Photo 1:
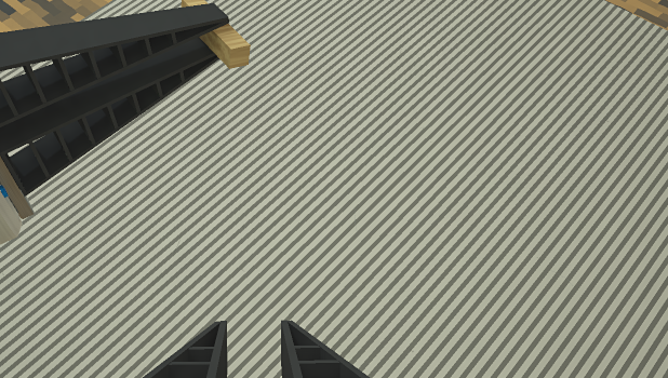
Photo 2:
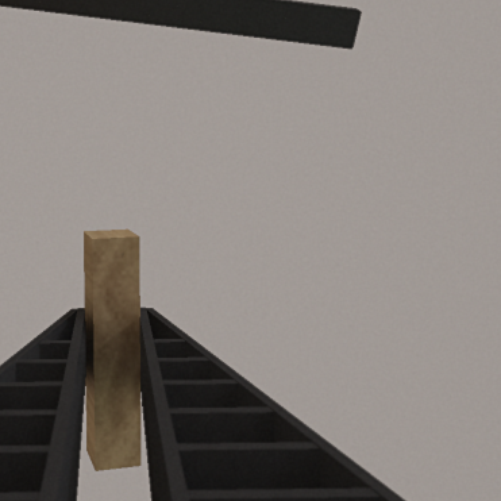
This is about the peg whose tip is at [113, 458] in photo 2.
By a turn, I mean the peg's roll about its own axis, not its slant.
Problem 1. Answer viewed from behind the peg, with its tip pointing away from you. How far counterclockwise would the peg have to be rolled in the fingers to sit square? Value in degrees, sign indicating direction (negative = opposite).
-12
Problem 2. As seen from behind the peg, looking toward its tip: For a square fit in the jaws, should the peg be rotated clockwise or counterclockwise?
clockwise
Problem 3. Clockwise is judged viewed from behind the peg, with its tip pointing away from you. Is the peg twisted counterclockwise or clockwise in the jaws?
counterclockwise
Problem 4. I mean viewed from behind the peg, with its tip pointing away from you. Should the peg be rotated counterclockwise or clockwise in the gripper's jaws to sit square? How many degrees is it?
clockwise, 12 degrees
